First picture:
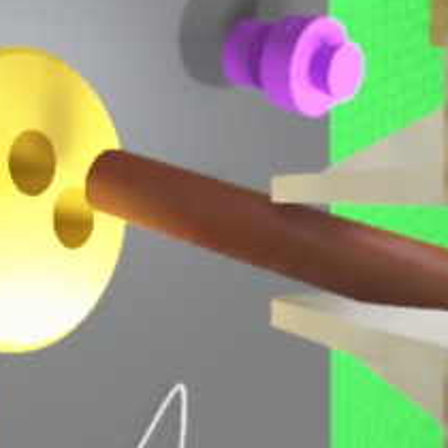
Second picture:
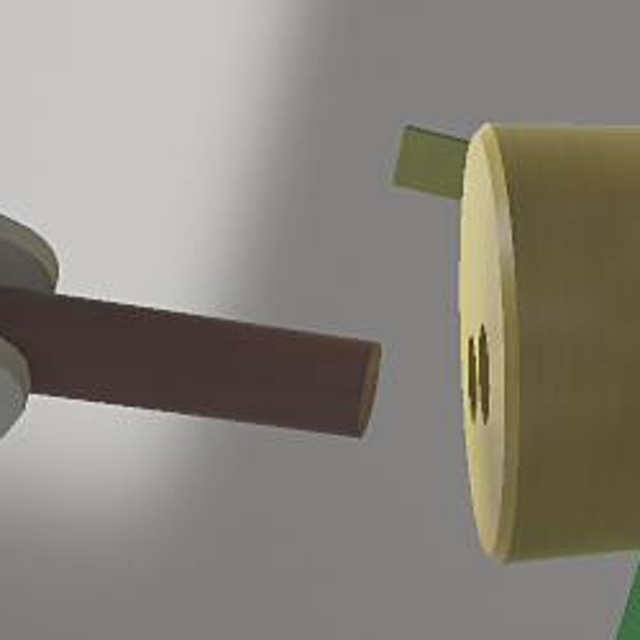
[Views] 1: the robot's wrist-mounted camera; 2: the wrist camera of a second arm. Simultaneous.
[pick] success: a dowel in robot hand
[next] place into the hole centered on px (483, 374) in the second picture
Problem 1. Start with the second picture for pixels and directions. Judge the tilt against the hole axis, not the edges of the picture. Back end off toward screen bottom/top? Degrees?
Toward screen top, 12°
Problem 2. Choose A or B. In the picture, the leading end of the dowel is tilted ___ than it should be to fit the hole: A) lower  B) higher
A
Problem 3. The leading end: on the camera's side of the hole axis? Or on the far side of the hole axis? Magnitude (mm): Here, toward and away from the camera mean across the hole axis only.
5.3 mm to the far side
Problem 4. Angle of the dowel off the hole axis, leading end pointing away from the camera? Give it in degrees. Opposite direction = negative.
-8
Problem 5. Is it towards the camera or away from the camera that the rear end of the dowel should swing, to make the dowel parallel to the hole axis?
Towards
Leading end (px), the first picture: [107, 180]
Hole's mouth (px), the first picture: [32, 163]
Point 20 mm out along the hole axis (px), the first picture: [126, 161]
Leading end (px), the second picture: [369, 389]
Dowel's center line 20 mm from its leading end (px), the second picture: [188, 363]
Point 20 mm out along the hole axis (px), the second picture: [298, 383]
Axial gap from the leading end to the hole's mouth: 12.5 mm
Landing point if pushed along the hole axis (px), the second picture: [479, 383]
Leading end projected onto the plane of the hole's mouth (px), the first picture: [51, 180]
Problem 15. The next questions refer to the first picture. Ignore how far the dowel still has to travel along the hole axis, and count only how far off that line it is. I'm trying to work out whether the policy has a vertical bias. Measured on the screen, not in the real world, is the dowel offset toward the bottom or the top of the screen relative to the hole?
Bottom
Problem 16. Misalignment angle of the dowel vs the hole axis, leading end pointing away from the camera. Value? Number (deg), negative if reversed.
3
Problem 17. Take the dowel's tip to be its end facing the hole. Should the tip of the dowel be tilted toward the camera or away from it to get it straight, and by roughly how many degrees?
Toward the camera, 3°
